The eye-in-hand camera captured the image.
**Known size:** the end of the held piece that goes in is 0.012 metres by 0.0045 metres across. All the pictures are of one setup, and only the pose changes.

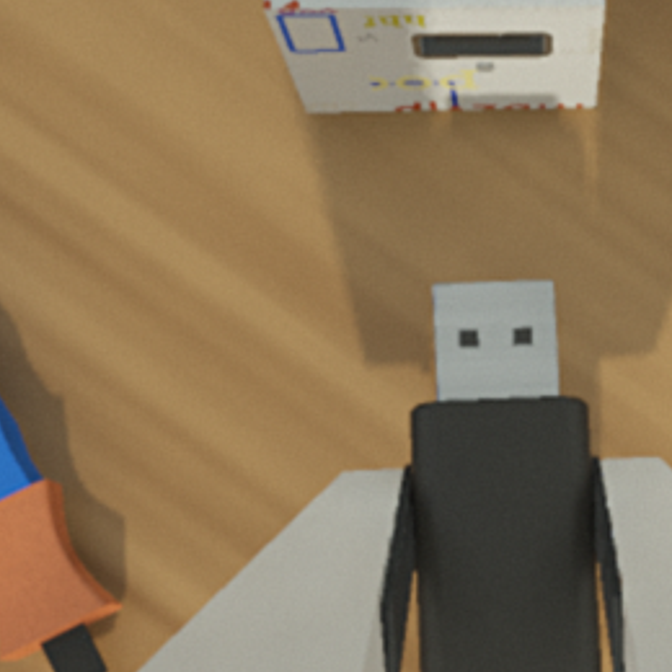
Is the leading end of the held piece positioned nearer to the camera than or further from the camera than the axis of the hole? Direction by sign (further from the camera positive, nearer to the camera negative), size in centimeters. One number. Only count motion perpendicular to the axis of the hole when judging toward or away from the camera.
0.0
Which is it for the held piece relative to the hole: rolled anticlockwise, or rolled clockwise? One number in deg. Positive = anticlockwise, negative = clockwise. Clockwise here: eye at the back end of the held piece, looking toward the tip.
0
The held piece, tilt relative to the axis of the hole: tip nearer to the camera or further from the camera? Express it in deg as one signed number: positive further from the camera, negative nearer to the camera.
0
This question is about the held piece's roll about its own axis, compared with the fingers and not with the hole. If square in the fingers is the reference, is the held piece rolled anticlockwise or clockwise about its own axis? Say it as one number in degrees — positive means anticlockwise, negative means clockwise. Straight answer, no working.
0
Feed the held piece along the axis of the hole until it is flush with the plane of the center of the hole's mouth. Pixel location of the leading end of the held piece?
(482, 45)

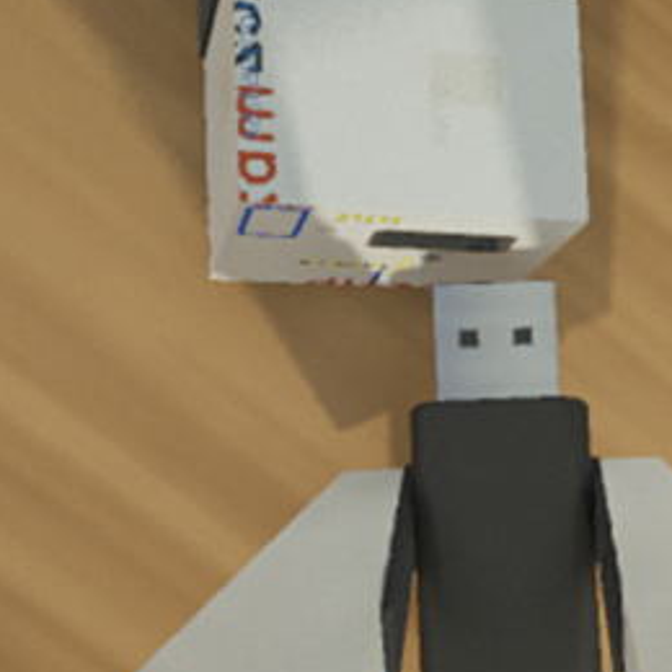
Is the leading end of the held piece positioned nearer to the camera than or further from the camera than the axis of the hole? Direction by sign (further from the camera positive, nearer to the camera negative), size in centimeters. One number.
0.3
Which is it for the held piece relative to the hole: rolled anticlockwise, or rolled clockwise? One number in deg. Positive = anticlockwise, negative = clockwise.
17
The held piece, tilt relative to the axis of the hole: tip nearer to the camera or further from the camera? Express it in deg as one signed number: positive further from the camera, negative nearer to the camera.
0
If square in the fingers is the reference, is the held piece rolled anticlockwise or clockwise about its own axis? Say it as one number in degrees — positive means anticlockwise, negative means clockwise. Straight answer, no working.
0
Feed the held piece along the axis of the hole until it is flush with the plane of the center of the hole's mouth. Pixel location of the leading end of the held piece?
(492, 247)

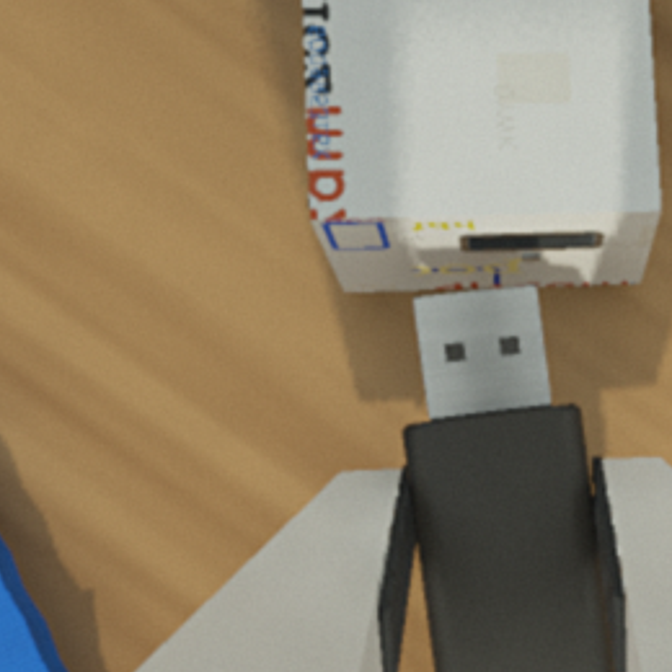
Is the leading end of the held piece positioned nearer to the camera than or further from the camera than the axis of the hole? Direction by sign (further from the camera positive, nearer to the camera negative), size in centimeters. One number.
0.0
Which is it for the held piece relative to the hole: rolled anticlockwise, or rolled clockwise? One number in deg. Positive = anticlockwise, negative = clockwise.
1
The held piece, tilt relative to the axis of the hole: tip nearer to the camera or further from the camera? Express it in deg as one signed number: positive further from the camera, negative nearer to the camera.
-10
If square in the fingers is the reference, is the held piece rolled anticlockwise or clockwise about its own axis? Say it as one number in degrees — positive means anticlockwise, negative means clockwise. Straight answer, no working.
0
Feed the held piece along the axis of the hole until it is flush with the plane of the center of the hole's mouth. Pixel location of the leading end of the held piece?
(473, 242)

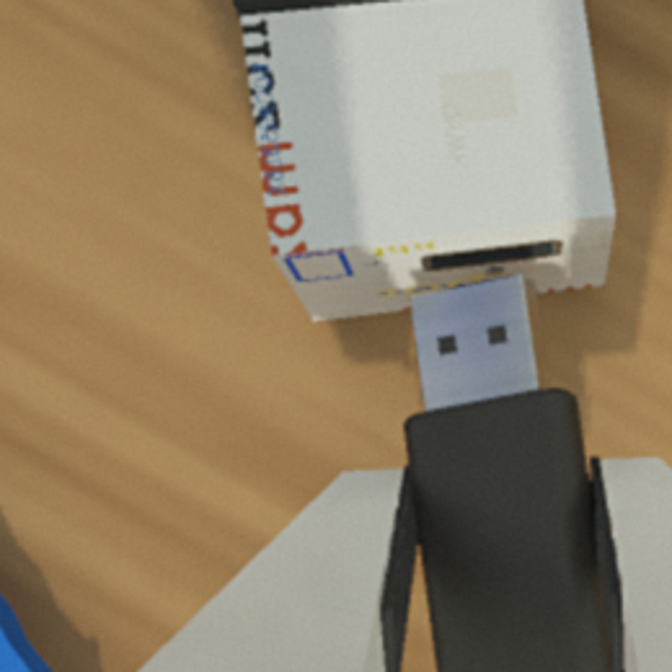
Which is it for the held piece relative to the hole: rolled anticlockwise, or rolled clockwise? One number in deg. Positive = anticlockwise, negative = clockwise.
19
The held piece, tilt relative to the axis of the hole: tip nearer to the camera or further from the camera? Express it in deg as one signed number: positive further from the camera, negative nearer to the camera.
0
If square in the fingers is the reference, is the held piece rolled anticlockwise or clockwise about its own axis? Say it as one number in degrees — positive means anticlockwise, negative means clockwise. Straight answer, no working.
19
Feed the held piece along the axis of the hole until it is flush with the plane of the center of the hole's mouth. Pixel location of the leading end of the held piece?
(468, 258)

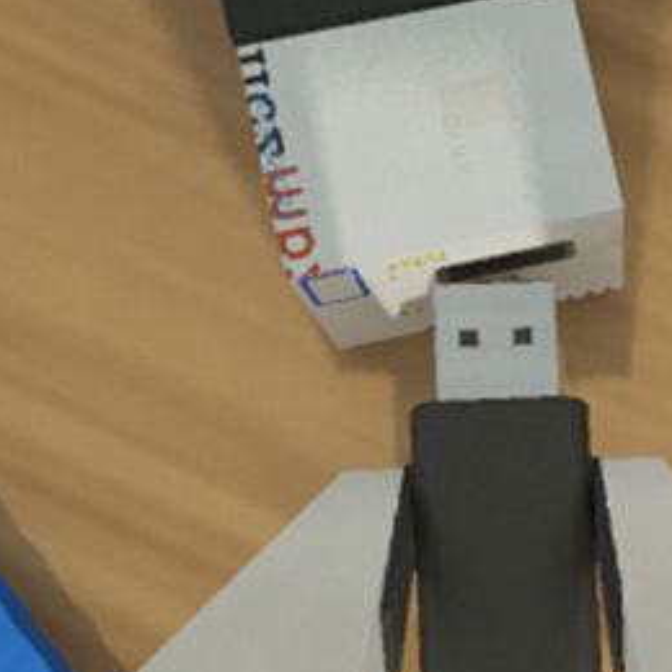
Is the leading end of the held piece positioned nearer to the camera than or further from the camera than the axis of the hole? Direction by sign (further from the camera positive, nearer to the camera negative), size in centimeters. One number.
0.0
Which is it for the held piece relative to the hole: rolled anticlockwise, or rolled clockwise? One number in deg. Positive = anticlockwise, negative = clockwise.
-3
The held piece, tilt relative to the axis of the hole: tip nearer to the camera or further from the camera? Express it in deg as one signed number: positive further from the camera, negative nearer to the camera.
-2
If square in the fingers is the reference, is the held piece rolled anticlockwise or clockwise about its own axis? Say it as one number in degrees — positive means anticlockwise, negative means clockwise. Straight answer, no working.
0
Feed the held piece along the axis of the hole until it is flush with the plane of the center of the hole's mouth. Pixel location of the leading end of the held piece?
(489, 266)
